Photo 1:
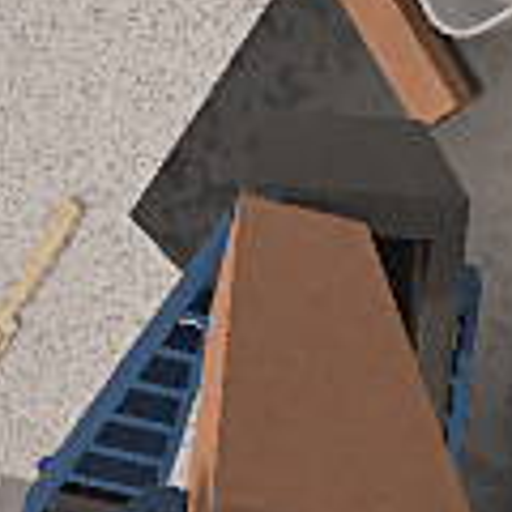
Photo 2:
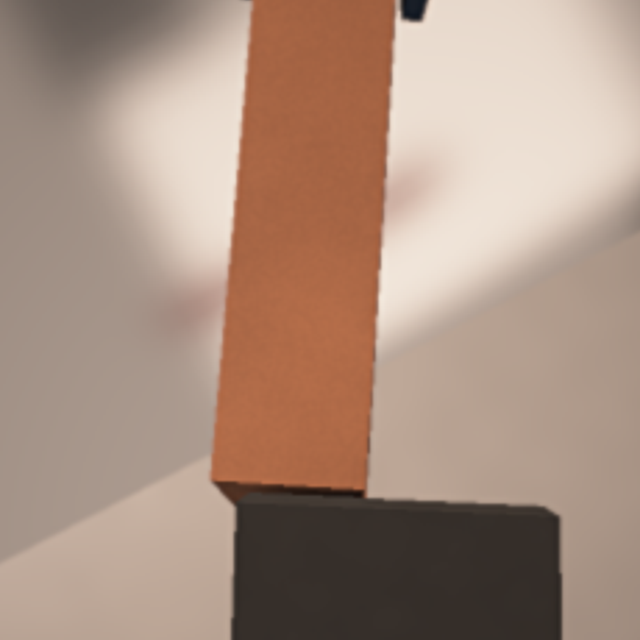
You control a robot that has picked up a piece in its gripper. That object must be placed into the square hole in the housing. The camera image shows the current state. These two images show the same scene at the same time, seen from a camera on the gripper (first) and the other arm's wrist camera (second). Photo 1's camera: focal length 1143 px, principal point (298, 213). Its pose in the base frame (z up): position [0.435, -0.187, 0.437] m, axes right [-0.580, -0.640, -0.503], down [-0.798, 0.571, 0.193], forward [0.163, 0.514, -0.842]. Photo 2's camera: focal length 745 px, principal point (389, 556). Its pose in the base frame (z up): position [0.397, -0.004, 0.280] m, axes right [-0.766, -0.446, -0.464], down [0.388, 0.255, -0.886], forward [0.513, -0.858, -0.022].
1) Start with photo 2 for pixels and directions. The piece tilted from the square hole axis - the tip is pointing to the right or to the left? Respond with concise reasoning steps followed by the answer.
Tip at (294, 503)
50 mm back along its center line: (318, 175)
If it were straight, that would be at (302, 173)
The difference has a component of 16.3 px to the right
At about 6.73 px/mm, that's 16.3 / 6.73 = 2.4 mm
Its tail end leans asin(2.4 / 50) = 3° that way, so its tip points to the left
=> left
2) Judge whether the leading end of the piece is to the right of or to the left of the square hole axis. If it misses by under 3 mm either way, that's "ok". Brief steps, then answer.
Tip at (294, 503), square hole at (378, 528)
Gap along the axis ≈ 4.0 mm
Pushed straight in, it lands at (294, 531)
Its miss has a component of 83.9 px to the left
Scale that way ≈ 7.23 px/mm
Offset = 83.9 / 7.23 = 11.6 mm
=> left
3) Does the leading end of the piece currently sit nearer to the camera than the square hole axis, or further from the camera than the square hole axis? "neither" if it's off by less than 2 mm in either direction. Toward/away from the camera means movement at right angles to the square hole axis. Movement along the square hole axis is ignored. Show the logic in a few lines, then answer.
Photo 2: tip at (294, 503), square hole at (378, 528)
Photo 1: tip at (287, 268), square hole at (354, 300)
Let g be the gap along the axis, d the offset away from photo 2's camera, and s the offset to the right in photo 2
s ≈ -11.6 mm
In photo 2 it looks 3.5 mm out along the axis: 0.99 g - 0.15 d - 0.01 s = 3.5
In photo 1 it looks -5.8 mm out along the axis: 0.3 g - 0.91 d + 0.28 s = -5.8
Solving: g = 4.0 mm, d = 4.1 mm
=> further
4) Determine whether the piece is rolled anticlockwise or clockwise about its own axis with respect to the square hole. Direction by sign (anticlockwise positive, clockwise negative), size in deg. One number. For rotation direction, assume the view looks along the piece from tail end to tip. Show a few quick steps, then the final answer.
Across its tip, its midline runs from (224, 498) to (365, 507)
Matched to the square hole, that would run from (223, 496) to (364, 509)
So it's rolled about 9° clockwise
=> -9
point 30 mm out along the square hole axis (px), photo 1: (361, 368)
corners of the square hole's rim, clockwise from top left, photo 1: (292, 229), (429, 240), (415, 369), (282, 358)
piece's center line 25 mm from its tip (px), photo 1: (291, 321)
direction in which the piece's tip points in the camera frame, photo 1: [-0.03, -0.23, 0.97]
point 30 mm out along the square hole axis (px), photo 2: (380, 318)
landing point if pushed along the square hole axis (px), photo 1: (288, 261)
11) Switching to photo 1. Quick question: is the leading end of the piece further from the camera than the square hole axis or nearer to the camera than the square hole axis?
nearer
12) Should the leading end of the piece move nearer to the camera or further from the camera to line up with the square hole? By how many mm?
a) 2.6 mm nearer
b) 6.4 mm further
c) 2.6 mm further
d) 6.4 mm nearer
b
